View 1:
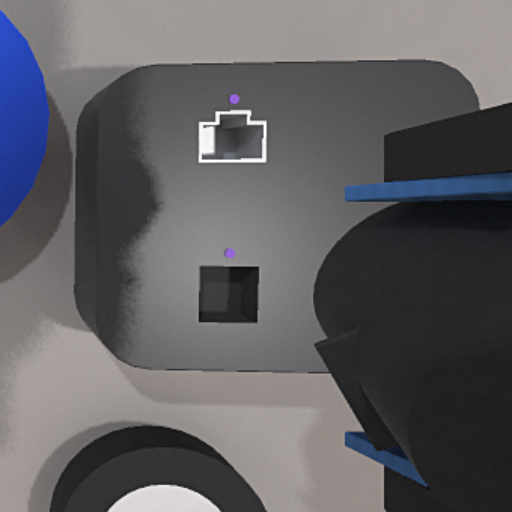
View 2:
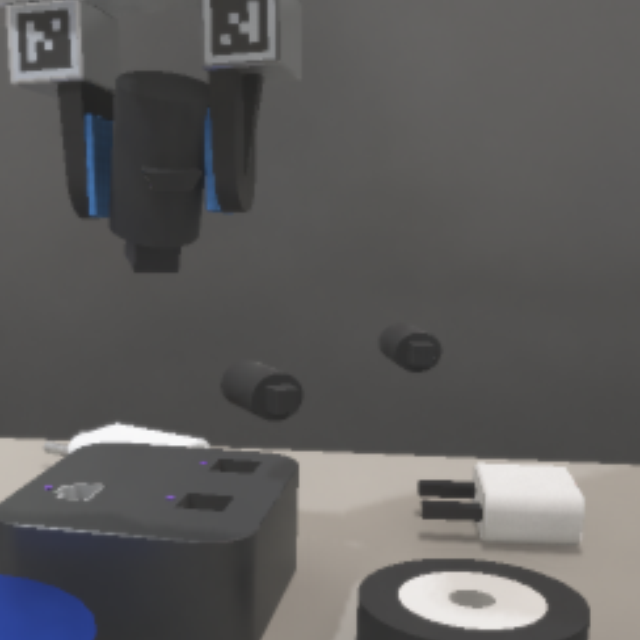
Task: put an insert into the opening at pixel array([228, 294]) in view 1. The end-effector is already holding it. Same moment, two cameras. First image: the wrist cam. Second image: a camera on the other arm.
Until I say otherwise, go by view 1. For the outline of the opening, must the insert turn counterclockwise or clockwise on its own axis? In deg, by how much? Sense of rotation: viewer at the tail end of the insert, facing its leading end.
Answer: 31° clockwise

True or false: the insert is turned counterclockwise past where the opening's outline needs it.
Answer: True

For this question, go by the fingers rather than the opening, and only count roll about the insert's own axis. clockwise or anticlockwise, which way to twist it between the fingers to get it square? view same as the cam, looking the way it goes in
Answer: clockwise

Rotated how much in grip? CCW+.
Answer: +28°

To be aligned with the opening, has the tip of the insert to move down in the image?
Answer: Yes

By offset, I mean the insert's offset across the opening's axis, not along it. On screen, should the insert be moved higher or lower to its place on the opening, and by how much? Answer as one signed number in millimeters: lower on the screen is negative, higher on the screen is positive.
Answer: -12.7 mm

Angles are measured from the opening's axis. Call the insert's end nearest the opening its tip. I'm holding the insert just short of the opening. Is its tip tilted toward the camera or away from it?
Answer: Away from the camera.

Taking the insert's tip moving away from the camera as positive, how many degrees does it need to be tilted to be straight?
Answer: -11°

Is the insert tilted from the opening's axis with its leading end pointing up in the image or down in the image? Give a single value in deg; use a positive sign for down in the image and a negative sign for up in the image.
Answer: -13

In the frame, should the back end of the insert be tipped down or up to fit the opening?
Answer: up

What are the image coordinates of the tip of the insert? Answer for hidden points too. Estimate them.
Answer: (404, 264)

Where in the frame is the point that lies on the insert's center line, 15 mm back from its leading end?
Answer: (454, 302)

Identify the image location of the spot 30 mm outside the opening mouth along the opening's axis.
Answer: (296, 323)

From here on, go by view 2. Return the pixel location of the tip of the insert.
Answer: (151, 264)

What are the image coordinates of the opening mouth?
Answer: (205, 501)

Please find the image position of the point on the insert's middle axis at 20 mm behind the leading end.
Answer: (157, 181)

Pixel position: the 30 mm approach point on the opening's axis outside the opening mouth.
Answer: (205, 382)

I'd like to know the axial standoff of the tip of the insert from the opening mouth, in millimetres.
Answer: 57.7

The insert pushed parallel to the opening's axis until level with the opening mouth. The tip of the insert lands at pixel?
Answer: (153, 497)

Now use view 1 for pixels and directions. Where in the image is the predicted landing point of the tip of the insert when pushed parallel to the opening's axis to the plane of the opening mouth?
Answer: (230, 232)

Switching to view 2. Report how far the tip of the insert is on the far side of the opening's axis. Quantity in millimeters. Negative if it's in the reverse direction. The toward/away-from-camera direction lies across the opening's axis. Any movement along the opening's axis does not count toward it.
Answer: 3.7
